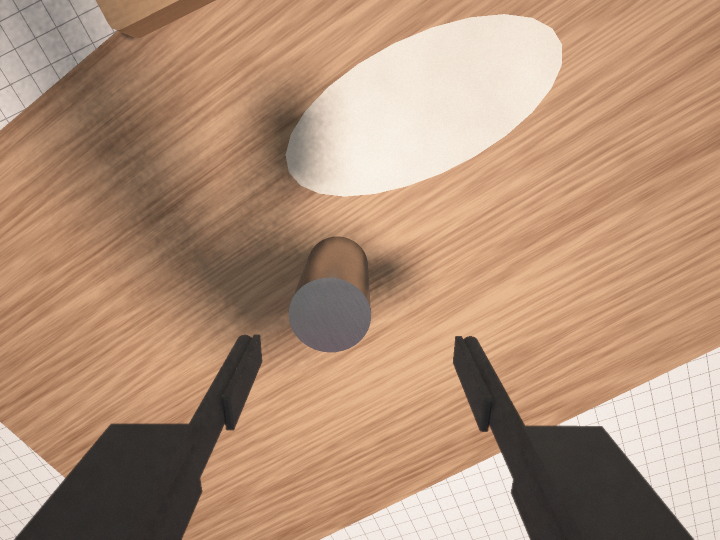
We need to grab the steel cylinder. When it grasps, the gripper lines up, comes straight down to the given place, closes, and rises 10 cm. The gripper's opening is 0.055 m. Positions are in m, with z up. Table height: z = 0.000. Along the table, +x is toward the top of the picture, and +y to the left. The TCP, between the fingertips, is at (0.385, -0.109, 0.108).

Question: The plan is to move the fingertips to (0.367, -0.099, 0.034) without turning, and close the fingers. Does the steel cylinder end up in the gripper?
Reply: Yes.

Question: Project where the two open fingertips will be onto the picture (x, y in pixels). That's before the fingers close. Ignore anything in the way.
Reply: (278, 300) and (394, 301)

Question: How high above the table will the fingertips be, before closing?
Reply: 0.034 m

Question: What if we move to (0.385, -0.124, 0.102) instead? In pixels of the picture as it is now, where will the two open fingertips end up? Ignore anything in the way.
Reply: (316, 339) and (499, 340)
